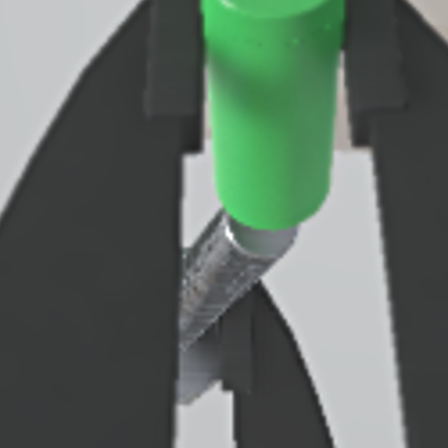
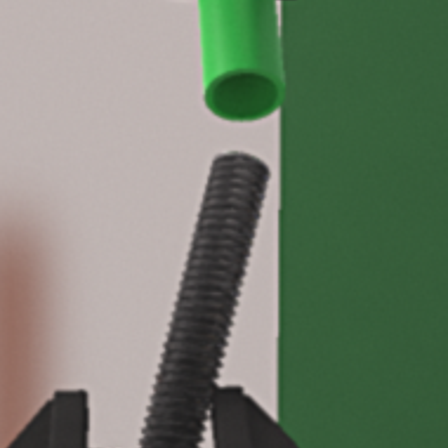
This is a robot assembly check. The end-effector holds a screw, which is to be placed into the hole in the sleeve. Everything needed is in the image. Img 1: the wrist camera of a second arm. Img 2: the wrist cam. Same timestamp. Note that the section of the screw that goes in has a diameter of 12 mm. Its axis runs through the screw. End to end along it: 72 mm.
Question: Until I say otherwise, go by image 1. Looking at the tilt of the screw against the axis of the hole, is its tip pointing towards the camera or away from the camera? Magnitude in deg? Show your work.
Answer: Tip at [262, 220]
50 mm back along its center line: [184, 305]
If it were straight, that would be at [263, 353]
The difference has a component of 43.1 px away from the camera
At about 5.35 px/mm, that's 43.1 / 5.35 = 8.1 mm
Its tail end leans asin(8.1 / 50) = 9° that way, so its tip points towards the camera
Answer: 9° towards
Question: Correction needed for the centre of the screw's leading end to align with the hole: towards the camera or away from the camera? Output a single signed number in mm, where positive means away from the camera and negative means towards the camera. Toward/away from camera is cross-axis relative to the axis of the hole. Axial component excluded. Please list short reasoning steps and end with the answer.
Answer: Image 1: tip at [262, 220], hole at [272, 177]
Image 2: tip at [242, 165], hole at [244, 96]
Let g be the gap along the axis, d the offset away from image 1's camera, and s the offset to the right in image 1
s ≈ -1.5 mm
In image 1 it looks 6.3 mm out along the axis: 0.49 g - 0.87 d - 0.01 s = 6.3
In image 2 it looks 12.8 mm out along the axis: 0.78 g + 0.62 d + 0.09 s = 12.8
Solving: g = 15.4 mm, d = 1.5 mm
Answer: -1.5
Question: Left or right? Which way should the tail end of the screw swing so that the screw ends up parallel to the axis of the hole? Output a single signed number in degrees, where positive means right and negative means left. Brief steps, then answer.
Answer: Tip at [262, 220]
50 mm back along its center line: [184, 305]
If it were straight, that would be at [263, 353]
The difference has a component of 79.6 px left
At about 5.67 px/mm, that's 79.6 / 5.67 = 14.0 mm
Its tail end leans asin(14.0 / 50) = 16° that way, so its tip points right
Answer: 16
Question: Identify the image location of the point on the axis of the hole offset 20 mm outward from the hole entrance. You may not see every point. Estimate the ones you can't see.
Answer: [272, 243]
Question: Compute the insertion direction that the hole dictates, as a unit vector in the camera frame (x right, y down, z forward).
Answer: [0.07, -0.62, -0.78]
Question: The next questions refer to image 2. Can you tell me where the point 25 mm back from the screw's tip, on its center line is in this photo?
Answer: [211, 284]
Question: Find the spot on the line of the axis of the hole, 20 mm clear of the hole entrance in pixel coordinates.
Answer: [252, 181]
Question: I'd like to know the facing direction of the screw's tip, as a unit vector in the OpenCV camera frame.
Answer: [0.23, -0.95, 0.23]
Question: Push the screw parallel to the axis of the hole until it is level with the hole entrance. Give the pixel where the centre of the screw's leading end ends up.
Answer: [236, 100]
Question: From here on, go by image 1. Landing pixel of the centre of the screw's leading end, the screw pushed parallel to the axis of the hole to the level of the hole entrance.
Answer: [262, 168]
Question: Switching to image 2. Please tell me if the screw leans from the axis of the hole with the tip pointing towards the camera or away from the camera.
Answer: towards
